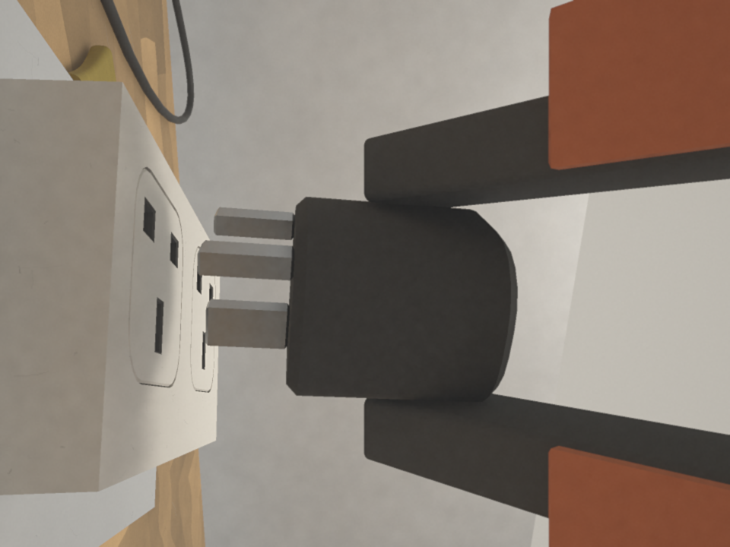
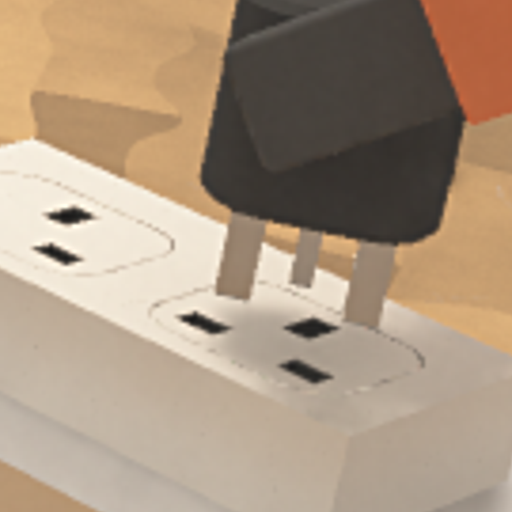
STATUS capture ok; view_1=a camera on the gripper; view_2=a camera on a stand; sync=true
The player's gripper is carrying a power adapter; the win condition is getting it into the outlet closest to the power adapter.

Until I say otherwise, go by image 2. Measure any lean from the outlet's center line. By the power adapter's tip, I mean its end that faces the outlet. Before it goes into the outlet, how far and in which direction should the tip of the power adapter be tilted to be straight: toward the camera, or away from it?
4° away from the camera
